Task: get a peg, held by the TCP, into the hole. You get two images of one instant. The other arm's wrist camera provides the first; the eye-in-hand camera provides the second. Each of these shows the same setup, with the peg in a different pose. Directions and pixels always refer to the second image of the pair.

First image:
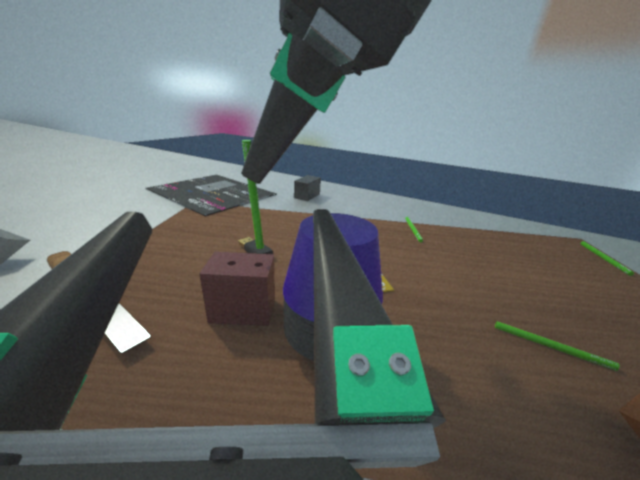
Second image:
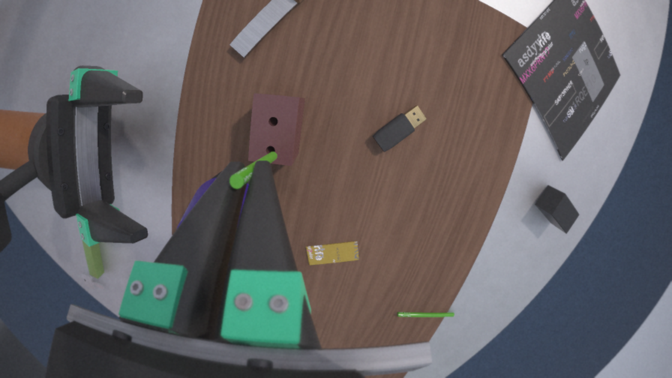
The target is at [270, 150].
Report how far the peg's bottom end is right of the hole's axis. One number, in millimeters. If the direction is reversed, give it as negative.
3.5
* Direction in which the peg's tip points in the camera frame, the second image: [-0.04, -0.24, 0.97]

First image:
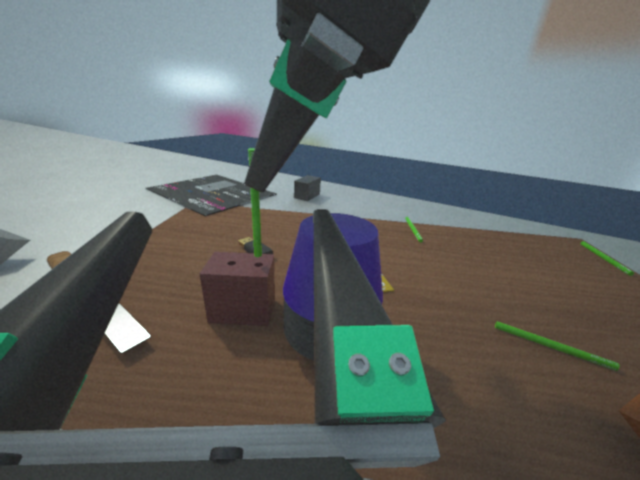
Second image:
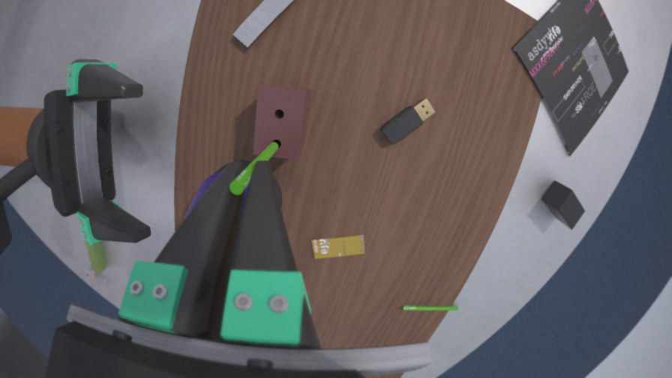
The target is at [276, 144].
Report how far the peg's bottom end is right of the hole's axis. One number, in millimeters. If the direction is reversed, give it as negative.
0.0
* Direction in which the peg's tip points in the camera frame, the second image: [-0.02, -0.35, 0.93]

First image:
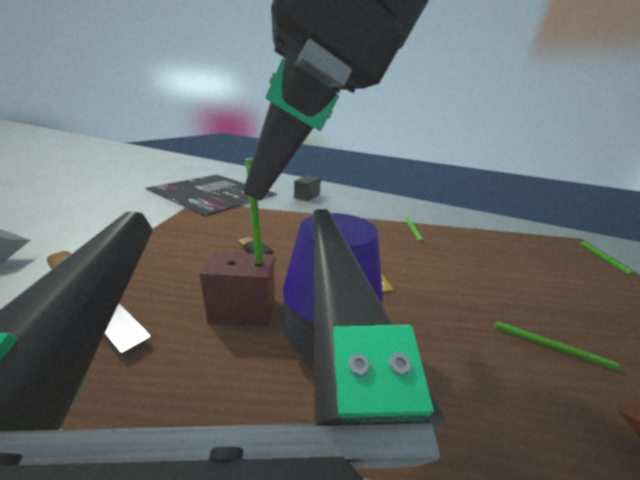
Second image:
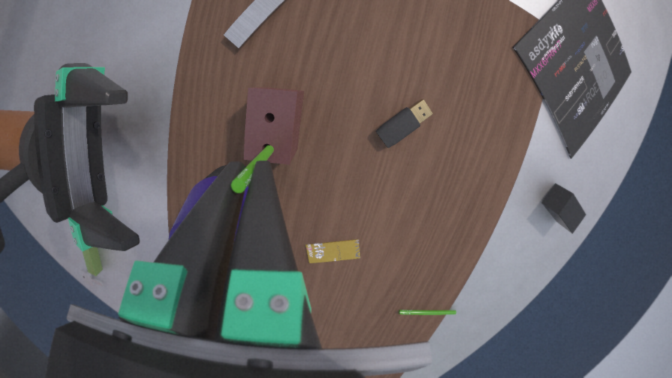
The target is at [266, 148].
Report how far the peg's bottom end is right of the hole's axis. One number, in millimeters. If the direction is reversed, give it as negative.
1.6
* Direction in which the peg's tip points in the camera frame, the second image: [-0.07, -0.32, 0.94]

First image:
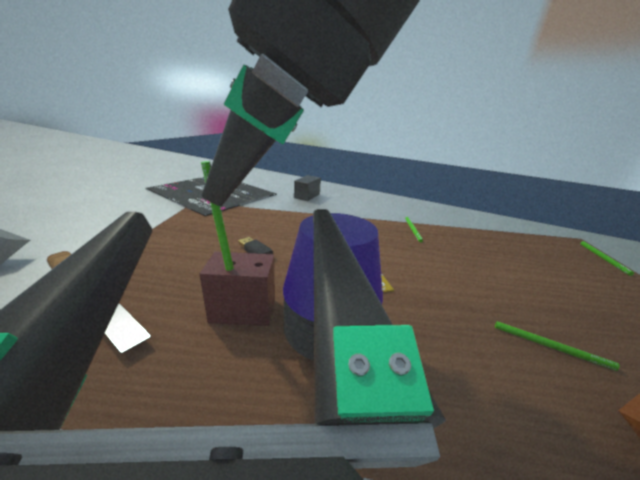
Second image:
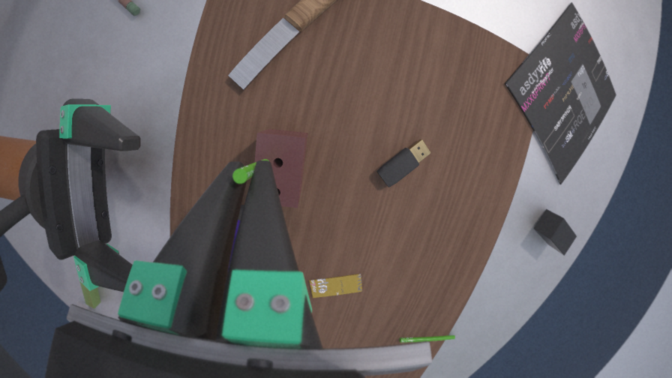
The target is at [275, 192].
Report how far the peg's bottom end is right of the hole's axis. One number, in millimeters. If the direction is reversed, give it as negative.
-4.8
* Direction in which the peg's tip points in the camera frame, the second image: [-0.13, -0.16, 0.98]
